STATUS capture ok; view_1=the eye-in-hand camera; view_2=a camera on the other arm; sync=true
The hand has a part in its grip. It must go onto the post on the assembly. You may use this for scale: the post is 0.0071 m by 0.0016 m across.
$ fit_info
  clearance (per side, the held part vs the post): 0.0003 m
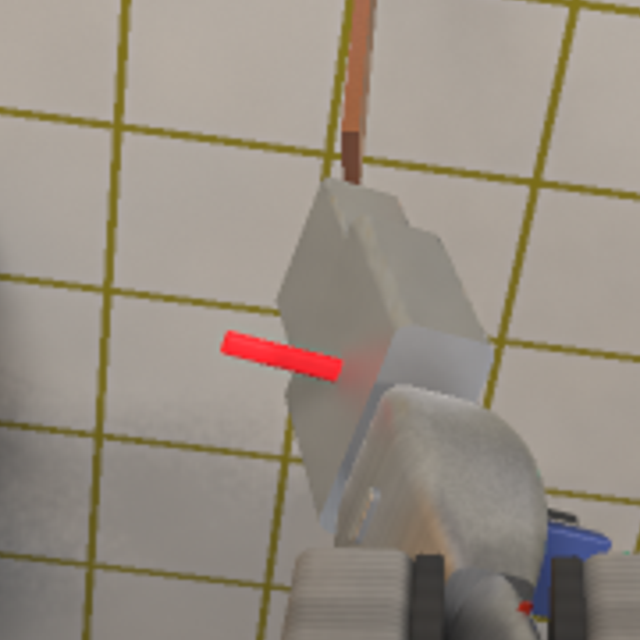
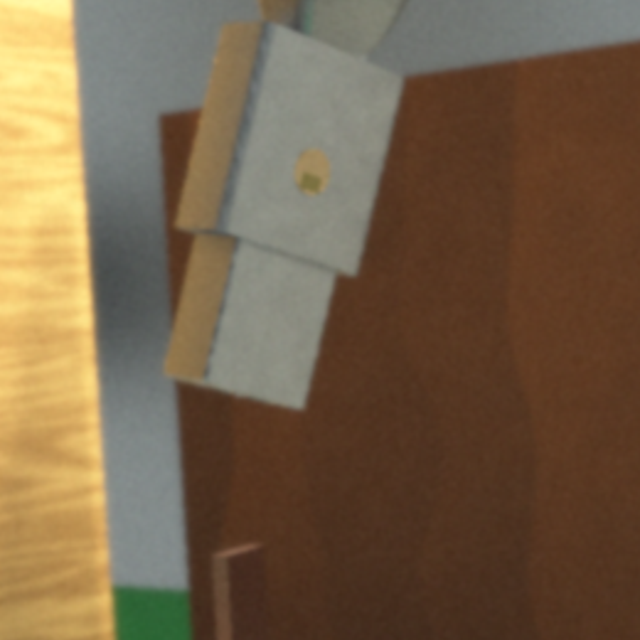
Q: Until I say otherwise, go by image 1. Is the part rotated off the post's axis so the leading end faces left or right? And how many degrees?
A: left, 11 degrees
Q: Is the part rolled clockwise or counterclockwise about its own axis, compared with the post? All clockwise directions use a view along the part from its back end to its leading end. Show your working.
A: Across its leading end, its midline runs from [298, 239] to [374, 260]
Matched to the post, that would run from [295, 253] to [376, 245]
So it's rolled about 22° clockwise
Answer: clockwise
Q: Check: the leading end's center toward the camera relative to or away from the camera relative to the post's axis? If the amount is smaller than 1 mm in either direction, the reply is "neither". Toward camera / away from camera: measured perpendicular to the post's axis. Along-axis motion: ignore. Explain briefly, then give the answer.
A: Image 1: leading end at [336, 249], post at [350, 163]
Image 2: leading end at [233, 392], post at [238, 550]
Let g be the gap along the axis, d the offset away from image 1's camera, and s the offset to the right in image 1
s ≈ -0.5 mm
In image 1 it looks 7.5 mm out along the axis: 0.58 g + 0.82 d = 7.5
In image 2 it looks 15.0 mm out along the axis: 0.99 g - 0.11 d - 0.08 s = 15.0
Solving: g = 15.0 mm, d = -1.4 mm
Answer: toward
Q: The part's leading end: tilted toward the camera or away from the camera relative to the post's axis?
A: away
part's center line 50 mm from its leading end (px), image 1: [454, 571]
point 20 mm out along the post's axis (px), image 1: [338, 300]
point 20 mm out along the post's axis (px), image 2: [225, 340]
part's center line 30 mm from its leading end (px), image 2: [308, 81]
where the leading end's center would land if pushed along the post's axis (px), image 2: [242, 548]
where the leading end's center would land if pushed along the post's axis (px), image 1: [346, 149]
